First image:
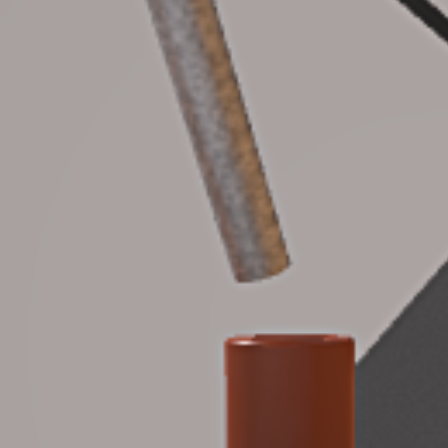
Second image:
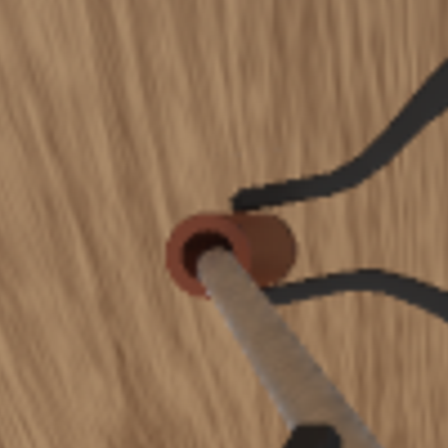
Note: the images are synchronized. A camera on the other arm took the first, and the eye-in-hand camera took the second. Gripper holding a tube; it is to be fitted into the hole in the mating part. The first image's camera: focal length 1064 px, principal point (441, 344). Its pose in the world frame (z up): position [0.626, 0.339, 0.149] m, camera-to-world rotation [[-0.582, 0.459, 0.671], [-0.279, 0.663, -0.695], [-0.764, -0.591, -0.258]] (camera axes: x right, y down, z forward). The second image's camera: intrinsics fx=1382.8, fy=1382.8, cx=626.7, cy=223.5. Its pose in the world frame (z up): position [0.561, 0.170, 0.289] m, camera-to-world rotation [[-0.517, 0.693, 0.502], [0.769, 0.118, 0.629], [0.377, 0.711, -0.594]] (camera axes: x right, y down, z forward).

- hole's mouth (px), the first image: (290, 337)
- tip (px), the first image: (262, 270)
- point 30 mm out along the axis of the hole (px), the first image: (287, 63)
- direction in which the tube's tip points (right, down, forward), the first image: [0.21, 0.89, 0.40]
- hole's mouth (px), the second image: (207, 255)
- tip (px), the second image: (217, 268)
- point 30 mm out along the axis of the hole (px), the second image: (147, 262)
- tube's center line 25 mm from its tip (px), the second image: (239, 299)
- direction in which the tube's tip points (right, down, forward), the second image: [-0.39, -0.15, 0.91]
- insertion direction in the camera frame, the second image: [-0.02, -0.01, 1.00]
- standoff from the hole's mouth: 7.5 mm
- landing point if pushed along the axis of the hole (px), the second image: (230, 266)
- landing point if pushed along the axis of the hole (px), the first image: (263, 339)

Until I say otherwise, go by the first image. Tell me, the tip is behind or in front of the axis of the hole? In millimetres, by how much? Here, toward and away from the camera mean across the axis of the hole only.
in front, 2.9 mm

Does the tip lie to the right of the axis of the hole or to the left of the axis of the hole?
left

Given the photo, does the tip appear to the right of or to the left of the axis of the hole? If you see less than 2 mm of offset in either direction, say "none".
left

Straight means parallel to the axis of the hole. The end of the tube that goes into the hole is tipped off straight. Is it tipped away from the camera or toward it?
away

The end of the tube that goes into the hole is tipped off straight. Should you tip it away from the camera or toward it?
toward

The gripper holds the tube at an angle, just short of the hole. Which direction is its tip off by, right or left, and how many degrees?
Right, 15.1 degrees

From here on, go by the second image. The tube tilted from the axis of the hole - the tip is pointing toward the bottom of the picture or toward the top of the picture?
up

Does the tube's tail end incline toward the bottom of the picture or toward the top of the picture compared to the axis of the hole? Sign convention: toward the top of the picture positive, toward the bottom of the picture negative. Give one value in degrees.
-10.8

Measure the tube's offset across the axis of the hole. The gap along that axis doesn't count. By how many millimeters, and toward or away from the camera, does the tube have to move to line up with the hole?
3.5 mm away from the camera.
